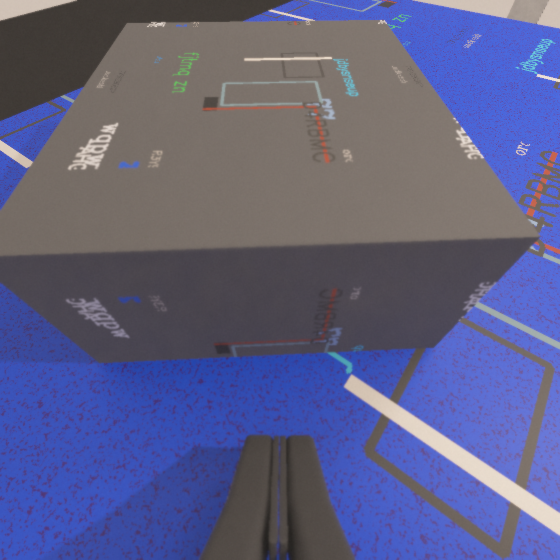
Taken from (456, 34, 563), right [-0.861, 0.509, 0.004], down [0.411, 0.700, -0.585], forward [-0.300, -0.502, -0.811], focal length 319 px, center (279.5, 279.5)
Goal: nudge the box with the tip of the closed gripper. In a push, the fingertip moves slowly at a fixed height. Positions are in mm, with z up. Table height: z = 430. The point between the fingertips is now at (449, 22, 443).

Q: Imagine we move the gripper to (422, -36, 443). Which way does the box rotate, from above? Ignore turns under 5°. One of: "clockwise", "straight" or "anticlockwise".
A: straight

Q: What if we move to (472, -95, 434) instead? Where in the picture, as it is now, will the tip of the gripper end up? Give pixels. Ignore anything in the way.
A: (126, 264)

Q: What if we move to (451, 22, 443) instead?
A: (272, 462)
